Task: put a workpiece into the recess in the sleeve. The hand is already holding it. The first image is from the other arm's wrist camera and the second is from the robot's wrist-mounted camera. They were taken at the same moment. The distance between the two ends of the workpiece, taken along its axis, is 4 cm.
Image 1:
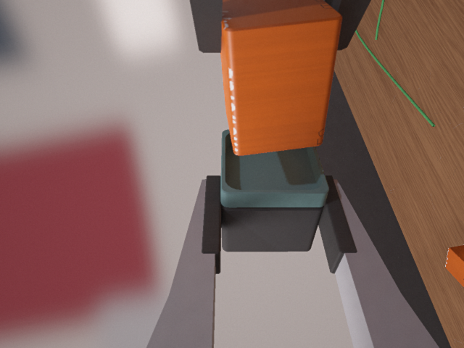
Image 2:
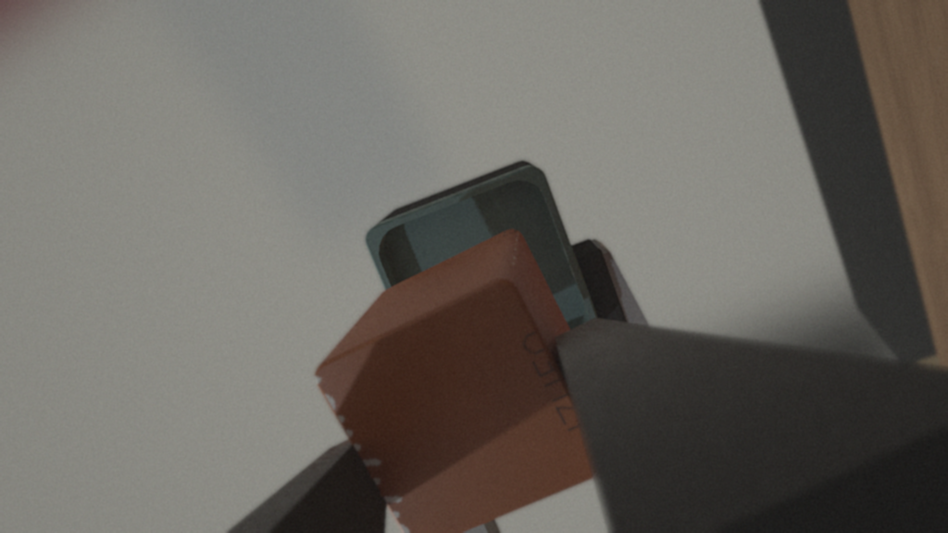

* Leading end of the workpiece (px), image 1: [270, 126]
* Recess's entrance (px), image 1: [270, 157]
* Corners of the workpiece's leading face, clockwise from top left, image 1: [226, 110], [298, 101], [322, 145], [235, 156]
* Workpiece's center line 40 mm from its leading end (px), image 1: [272, 6]
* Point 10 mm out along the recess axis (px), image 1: [272, 137]
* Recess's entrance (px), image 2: [484, 286]
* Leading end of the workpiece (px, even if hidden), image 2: [481, 329]
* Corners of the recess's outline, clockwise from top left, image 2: [370, 236], [536, 172], [596, 334], [435, 393]
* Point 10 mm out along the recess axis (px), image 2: [484, 296]
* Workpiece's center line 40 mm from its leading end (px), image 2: [458, 421]
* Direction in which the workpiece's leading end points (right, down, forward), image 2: [0.09, -0.21, 0.97]
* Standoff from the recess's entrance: 18.0 mm
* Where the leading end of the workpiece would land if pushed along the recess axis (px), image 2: [482, 306]
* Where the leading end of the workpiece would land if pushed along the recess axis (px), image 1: [266, 163]
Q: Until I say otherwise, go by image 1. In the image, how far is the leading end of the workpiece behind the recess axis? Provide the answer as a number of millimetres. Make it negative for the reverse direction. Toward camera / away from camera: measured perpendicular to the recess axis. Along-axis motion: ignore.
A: -4.3
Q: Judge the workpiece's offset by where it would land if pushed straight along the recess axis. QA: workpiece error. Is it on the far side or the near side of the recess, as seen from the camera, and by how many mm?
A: Near side, 4.3 mm
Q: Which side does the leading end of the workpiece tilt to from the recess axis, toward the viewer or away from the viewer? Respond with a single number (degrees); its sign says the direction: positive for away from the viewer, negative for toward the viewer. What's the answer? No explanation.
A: 1
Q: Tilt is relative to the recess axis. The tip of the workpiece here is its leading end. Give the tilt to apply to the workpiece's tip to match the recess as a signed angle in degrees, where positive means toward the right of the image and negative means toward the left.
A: -4°
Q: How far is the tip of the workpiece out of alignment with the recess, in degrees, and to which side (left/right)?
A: 4 degrees, right
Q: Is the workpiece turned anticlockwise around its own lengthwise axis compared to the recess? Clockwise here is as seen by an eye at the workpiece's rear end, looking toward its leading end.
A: Yes
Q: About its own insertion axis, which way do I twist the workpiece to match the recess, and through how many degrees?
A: Clockwise, through 6 degrees.
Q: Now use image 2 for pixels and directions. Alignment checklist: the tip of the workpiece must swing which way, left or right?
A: left
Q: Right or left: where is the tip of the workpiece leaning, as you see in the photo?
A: right
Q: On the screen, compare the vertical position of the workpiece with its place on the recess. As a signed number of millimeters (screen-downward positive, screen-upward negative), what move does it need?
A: -4.5 mm
